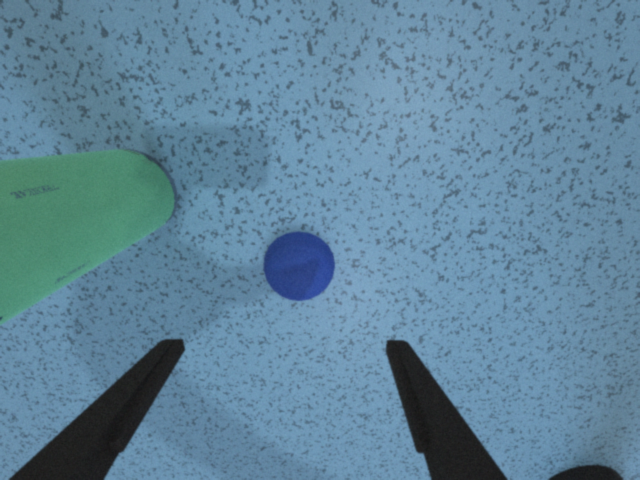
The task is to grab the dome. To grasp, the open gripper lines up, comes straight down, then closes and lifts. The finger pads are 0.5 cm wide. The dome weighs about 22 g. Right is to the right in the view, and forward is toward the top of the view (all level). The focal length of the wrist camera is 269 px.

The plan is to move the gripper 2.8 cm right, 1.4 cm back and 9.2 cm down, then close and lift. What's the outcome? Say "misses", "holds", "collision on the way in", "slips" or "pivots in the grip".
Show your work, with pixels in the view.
Open fingertips: [294, 258] and [393, 259]
Their height above the table: 1.5 cm
Way in: a finger hits the dome at [292, 266].
Answer: collision on the way in

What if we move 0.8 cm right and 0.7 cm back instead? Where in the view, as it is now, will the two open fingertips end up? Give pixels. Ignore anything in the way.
[213, 360] and [408, 361]

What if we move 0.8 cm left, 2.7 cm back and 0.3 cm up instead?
[174, 409] and [359, 410]
